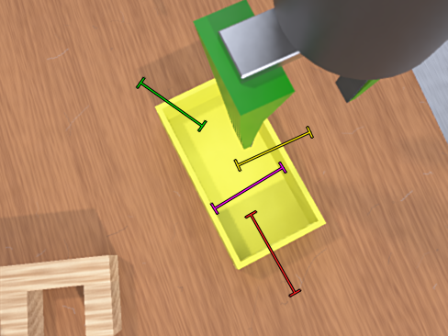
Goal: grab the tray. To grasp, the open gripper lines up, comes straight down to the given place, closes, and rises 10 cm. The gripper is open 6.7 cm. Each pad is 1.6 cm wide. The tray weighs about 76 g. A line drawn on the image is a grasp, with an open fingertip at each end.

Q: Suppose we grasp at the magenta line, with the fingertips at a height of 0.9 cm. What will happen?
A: A finger hits the tray on the way in.
